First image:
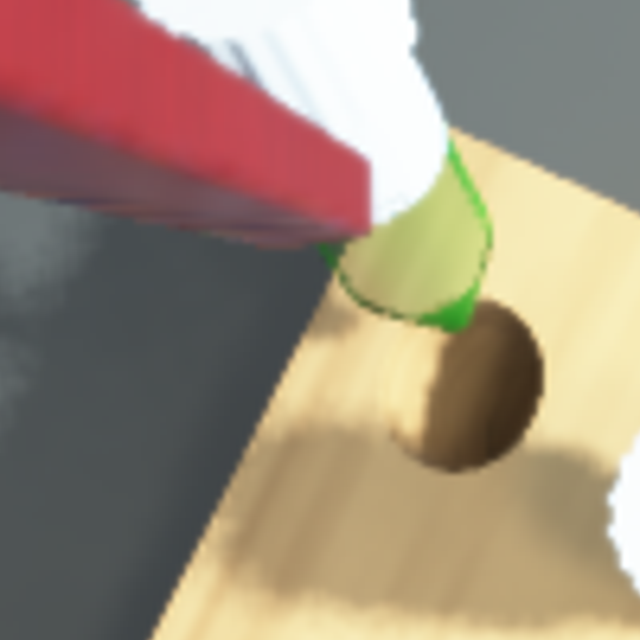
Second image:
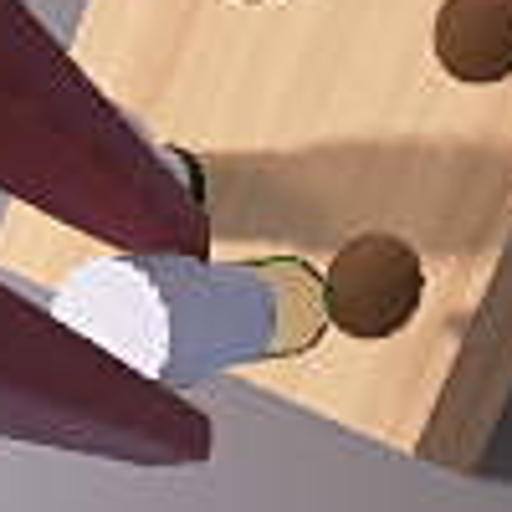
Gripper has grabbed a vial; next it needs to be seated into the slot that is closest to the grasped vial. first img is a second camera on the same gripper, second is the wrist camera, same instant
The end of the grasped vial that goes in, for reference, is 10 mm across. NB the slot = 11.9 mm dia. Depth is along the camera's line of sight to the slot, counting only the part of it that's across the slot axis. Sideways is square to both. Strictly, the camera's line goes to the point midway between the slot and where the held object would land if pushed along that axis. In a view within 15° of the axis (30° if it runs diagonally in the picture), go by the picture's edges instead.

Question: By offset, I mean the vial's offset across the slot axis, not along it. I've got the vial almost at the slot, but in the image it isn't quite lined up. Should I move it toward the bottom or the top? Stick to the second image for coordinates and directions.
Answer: top

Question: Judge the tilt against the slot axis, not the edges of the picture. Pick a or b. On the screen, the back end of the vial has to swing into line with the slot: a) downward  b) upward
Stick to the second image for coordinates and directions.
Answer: b
